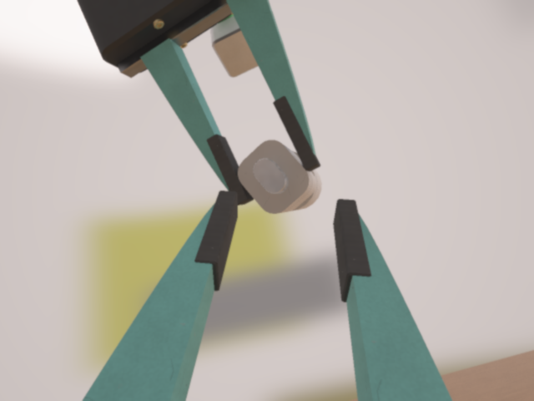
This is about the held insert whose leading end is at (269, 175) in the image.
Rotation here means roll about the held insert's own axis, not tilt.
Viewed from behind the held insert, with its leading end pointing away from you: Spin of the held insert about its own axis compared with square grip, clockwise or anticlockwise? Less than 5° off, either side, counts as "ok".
Clockwise
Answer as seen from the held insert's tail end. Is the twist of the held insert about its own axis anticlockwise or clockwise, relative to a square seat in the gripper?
Clockwise
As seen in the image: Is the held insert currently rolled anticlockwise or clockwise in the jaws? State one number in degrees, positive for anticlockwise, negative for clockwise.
15
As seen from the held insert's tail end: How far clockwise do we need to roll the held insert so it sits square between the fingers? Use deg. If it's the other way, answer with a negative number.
-15
